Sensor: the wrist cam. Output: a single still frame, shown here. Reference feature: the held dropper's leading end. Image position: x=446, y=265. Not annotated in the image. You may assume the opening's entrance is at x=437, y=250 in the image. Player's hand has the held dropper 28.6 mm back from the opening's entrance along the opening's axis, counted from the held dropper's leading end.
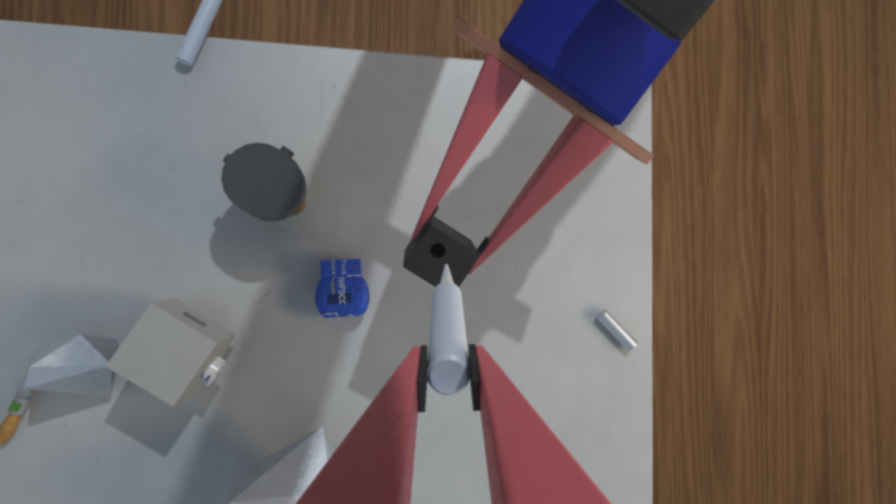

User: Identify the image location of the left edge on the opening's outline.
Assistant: x=430, y=250
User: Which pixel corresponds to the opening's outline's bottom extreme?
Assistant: x=437, y=258
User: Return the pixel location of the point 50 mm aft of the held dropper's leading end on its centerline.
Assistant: x=446, y=294
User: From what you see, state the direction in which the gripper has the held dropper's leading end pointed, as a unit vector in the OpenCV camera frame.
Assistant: [-0.01, -0.20, 0.98]
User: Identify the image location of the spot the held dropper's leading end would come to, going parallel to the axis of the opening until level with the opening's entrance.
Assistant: x=443, y=254
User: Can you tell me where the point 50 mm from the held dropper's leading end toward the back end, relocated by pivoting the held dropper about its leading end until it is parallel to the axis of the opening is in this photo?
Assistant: x=453, y=291
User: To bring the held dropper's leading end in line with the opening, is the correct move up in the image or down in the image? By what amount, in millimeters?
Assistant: up, 2 mm
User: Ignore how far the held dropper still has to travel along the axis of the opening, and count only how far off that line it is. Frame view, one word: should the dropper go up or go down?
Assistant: up
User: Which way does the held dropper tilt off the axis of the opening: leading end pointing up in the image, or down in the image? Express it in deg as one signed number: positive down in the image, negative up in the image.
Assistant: -1.4
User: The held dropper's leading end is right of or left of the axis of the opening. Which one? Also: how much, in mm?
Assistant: right, 3 mm
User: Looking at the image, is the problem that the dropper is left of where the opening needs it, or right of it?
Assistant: It's right of it.
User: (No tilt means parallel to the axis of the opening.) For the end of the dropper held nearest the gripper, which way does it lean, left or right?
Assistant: left
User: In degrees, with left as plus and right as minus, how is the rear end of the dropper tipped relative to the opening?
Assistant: +2.9°
